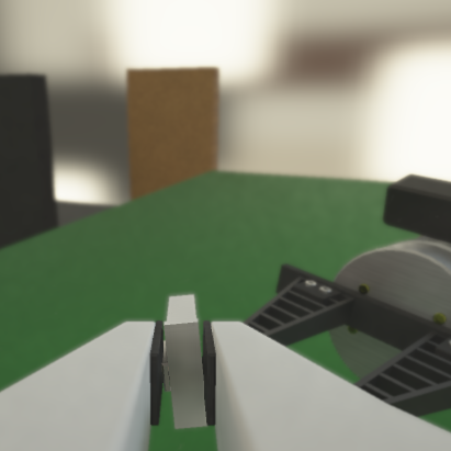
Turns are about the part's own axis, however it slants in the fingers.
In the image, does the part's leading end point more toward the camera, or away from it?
Away

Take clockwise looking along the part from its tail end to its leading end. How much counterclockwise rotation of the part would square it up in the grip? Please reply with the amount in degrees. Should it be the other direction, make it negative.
-6
